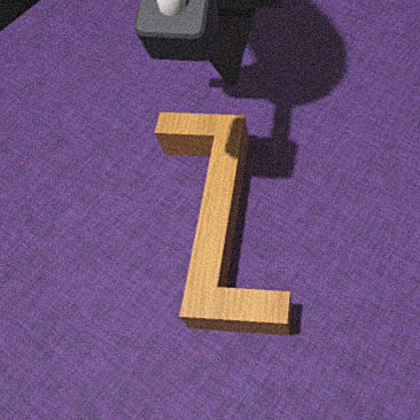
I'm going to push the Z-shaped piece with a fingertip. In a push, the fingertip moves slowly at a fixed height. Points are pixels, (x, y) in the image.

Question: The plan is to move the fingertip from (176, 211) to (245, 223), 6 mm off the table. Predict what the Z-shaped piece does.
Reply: It slides along with almost no turn.
